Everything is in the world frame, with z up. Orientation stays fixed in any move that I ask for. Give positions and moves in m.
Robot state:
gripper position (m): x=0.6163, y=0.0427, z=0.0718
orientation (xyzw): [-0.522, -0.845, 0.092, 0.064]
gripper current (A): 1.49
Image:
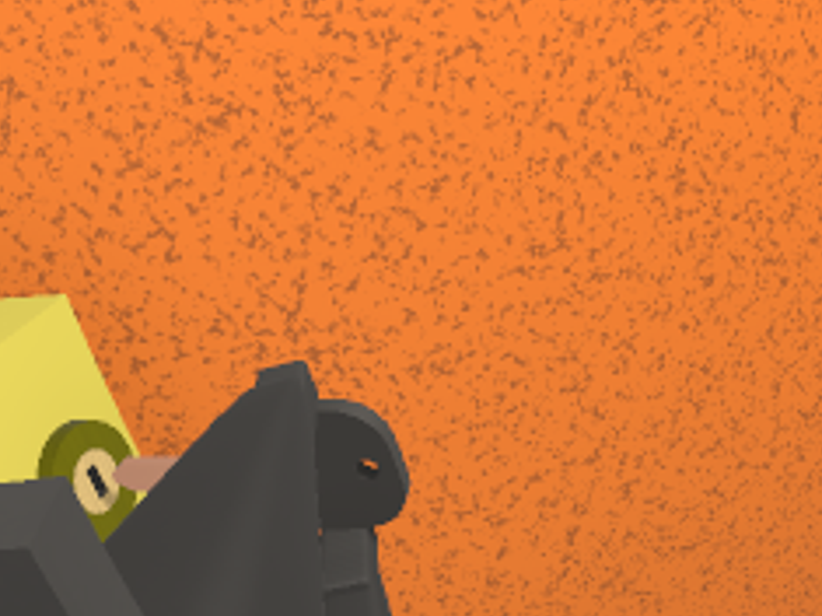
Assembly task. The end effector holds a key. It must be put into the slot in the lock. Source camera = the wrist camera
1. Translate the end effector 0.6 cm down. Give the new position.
x=0.6163, y=0.0427, z=0.0658
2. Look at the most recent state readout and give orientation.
[-0.522, -0.845, 0.092, 0.064]
